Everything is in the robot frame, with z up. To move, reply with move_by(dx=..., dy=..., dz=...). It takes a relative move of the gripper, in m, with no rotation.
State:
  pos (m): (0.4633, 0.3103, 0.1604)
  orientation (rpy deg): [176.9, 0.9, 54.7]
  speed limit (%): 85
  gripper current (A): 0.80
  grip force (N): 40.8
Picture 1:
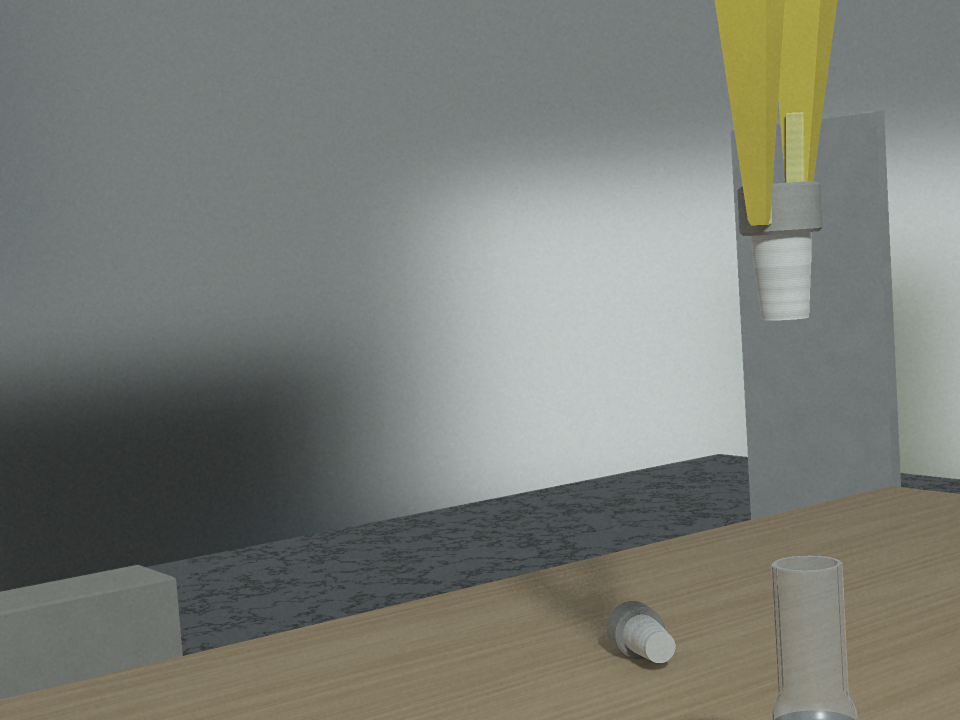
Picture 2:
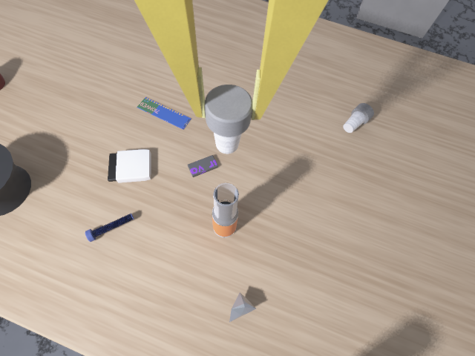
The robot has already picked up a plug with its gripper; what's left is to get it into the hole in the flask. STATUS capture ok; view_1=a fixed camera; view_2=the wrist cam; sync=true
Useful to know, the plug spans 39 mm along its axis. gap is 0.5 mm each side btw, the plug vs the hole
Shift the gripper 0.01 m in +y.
move_by(dx=0.0000, dy=0.0100, dz=0.0000)
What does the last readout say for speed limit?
85%
